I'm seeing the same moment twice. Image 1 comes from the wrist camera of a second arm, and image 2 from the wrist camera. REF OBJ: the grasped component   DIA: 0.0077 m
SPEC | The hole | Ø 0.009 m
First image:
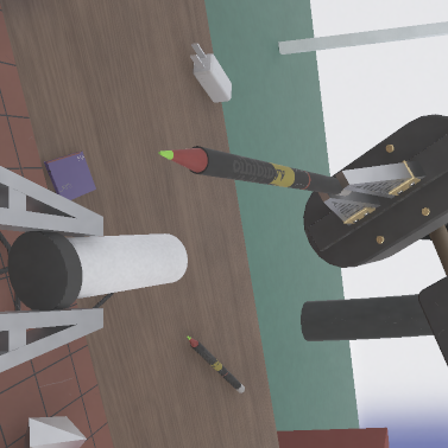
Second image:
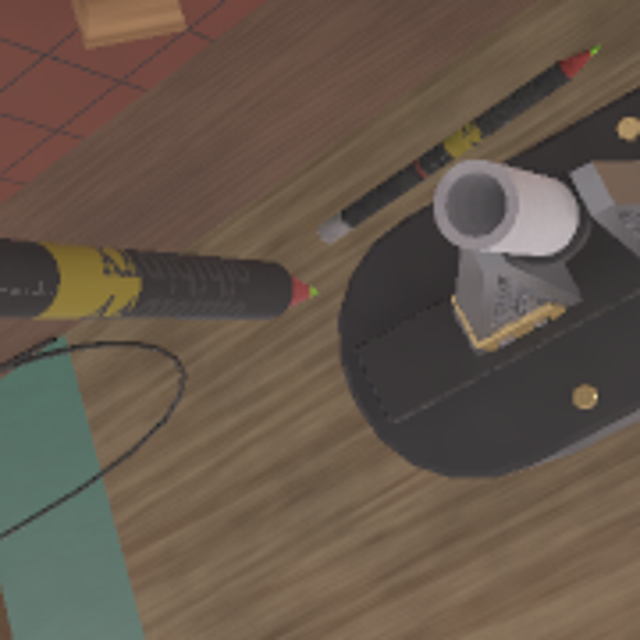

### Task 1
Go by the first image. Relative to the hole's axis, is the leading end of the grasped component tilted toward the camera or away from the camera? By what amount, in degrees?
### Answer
1 degree toward
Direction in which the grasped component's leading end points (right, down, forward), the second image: [0.32, 0.02, 0.95]
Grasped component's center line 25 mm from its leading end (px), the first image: [220, 164]
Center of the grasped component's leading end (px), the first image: [159, 153]

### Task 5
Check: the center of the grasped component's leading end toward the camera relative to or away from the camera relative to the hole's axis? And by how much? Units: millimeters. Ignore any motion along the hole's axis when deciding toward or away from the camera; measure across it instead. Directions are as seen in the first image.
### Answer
2.8 mm away
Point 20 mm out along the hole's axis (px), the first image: [217, 253]
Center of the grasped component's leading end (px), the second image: [315, 292]
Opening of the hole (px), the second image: [475, 204]
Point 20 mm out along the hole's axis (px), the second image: [422, 195]
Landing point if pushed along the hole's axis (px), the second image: [320, 292]
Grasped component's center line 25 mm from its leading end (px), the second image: [227, 288]
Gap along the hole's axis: 1.6 mm
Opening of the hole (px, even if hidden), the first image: [167, 258]
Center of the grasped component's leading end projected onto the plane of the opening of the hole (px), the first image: [154, 152]
